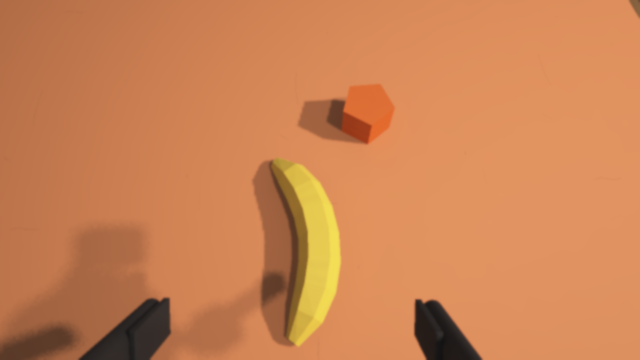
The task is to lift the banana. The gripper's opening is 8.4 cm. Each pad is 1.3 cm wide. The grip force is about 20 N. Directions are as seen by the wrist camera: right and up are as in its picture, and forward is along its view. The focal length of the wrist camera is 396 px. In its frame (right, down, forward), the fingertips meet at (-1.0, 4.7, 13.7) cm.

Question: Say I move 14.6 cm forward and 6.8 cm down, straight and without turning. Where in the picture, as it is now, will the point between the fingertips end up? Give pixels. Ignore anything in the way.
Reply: (307, 341)

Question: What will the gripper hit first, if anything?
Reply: The table
